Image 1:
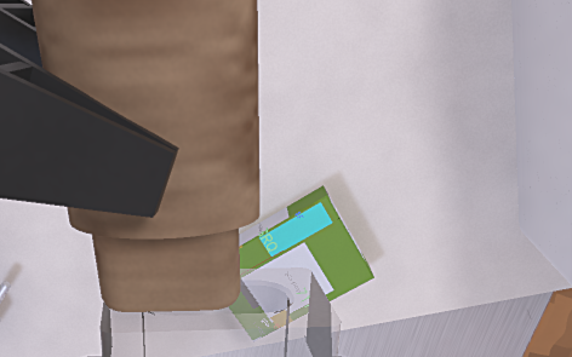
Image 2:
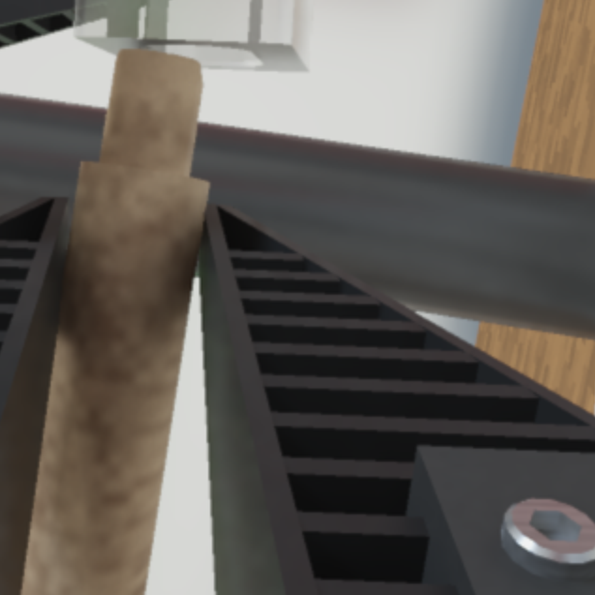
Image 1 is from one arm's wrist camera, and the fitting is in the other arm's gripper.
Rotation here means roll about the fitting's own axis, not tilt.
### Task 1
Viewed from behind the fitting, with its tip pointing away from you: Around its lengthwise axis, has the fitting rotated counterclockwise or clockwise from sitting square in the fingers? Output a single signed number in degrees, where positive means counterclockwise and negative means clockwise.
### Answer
5

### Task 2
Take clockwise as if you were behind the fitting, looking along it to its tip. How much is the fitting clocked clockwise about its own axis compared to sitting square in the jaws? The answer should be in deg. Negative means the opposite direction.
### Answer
-5

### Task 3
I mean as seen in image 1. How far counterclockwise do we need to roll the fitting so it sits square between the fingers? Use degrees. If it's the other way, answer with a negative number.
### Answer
-5
